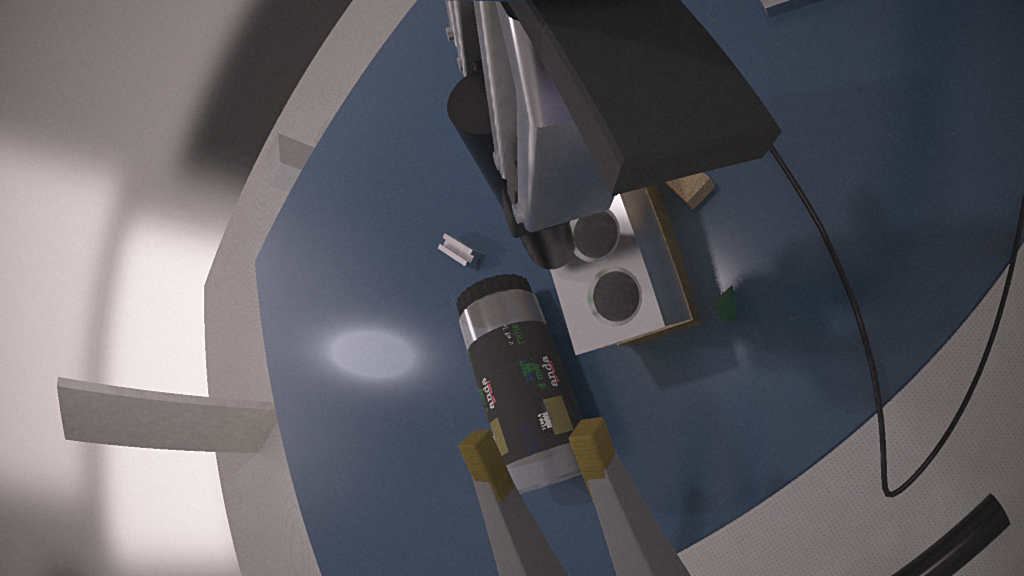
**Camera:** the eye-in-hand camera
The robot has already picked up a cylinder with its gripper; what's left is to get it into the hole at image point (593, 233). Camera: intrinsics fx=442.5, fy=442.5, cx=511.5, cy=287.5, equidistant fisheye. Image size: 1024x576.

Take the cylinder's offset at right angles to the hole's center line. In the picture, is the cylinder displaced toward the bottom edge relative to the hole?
Yes
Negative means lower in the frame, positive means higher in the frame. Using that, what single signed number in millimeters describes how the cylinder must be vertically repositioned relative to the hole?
+10.5 mm
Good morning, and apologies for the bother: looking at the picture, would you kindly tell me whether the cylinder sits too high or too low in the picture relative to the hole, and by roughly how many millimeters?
Too low, by 10.5 mm
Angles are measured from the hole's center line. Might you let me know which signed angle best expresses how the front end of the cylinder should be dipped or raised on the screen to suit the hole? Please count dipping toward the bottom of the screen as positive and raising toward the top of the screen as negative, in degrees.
-19°
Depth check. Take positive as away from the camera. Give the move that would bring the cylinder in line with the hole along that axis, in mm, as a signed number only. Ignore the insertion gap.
-16.3
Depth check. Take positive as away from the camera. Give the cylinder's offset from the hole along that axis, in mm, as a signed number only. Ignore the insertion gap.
+16.3
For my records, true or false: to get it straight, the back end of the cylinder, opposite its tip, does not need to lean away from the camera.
False
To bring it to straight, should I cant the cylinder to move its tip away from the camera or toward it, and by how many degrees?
Tip toward the camera, 19°
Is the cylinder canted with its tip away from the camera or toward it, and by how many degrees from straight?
Tip away from the camera, 19°
